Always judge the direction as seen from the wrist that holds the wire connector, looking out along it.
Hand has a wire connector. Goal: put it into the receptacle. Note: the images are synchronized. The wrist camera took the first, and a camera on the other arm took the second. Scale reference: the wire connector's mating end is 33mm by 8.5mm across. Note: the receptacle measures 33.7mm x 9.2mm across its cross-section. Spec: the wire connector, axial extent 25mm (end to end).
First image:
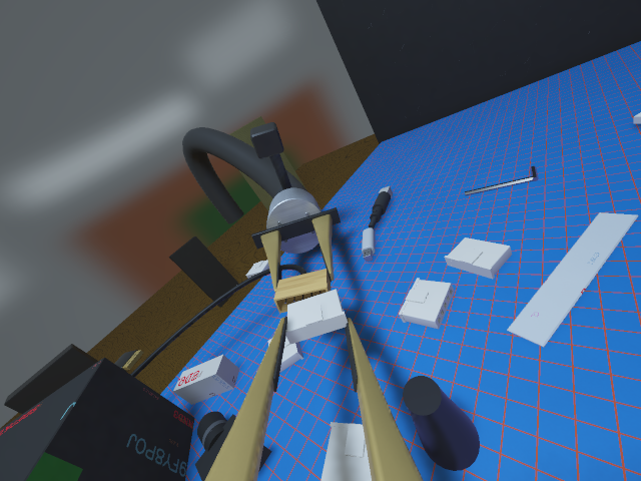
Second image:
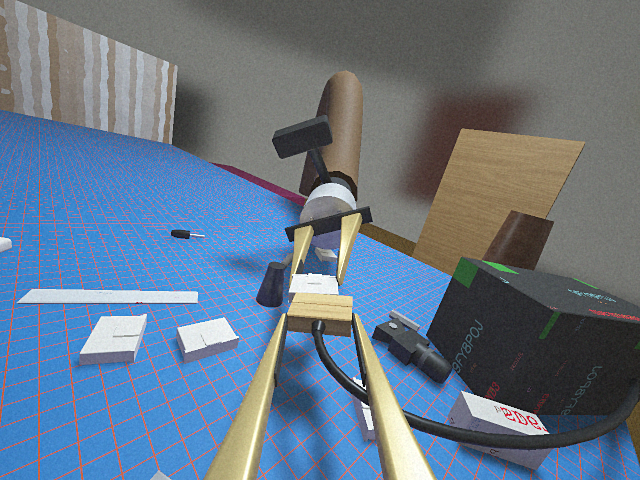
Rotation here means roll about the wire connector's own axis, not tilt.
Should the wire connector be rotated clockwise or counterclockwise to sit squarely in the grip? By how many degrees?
19° clockwise
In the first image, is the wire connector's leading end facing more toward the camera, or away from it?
away
